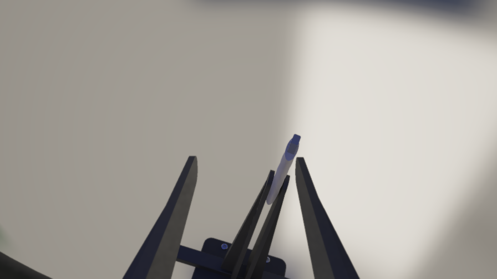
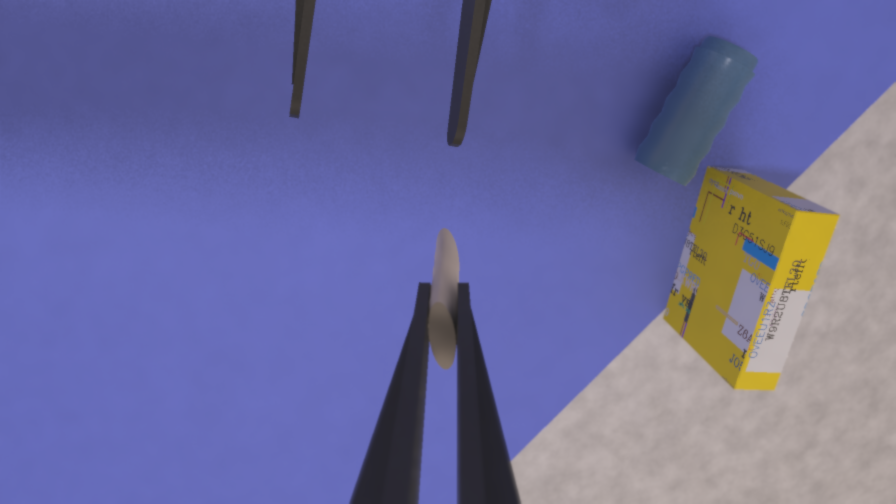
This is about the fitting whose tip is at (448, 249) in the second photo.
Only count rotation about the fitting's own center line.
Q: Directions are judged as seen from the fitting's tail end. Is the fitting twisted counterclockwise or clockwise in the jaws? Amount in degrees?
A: Counterclockwise, 7°

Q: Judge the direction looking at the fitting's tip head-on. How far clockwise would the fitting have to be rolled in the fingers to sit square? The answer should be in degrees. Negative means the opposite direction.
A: -7

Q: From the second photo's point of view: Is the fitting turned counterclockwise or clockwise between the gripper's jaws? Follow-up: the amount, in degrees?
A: Counterclockwise, 7°
